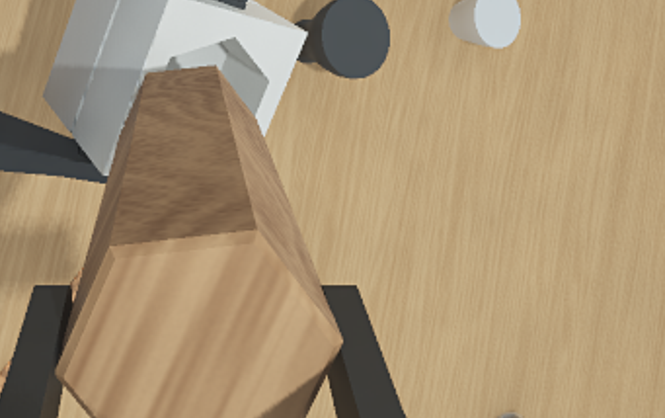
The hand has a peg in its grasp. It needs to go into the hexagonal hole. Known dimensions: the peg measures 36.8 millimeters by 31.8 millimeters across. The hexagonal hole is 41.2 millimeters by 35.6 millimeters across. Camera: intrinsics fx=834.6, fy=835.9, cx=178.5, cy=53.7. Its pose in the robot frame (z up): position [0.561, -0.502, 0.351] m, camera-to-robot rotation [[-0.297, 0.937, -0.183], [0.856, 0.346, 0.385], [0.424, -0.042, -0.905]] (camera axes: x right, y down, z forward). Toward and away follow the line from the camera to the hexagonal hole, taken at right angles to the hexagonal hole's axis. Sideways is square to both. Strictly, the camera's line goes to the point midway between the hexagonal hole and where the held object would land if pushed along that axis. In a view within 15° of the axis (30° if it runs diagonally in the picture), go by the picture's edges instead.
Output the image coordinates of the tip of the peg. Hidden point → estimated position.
(188, 126)
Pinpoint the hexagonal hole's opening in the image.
(208, 102)
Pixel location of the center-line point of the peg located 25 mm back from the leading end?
(189, 152)
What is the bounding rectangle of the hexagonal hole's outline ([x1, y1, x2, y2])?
[147, 39, 266, 162]
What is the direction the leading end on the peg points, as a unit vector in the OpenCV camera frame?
[0.00, -0.16, 0.99]
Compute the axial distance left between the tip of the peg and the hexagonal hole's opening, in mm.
13.8
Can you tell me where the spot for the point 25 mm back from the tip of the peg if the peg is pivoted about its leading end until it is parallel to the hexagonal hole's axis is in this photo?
(234, 171)
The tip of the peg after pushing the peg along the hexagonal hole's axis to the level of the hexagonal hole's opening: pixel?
(165, 105)
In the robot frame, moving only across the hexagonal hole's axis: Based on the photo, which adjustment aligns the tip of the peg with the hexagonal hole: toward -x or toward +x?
-x
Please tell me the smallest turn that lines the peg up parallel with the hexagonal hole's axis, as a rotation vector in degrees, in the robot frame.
[-28, 1, 11]
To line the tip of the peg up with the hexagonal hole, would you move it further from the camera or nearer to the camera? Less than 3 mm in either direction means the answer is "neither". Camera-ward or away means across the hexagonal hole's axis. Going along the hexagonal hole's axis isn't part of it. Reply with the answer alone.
further
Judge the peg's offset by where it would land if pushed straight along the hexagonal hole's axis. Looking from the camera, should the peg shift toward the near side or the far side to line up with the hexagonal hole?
Far side
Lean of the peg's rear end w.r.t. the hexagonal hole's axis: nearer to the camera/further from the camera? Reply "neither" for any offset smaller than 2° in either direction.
nearer
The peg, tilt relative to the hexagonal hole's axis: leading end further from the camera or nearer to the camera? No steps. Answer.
further
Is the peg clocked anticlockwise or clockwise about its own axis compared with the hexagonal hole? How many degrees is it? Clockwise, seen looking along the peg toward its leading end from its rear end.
3° clockwise
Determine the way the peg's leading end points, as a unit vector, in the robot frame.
[-0.33, 0.32, -0.89]
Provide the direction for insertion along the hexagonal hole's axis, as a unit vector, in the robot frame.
[-0.36, -0.19, -0.92]
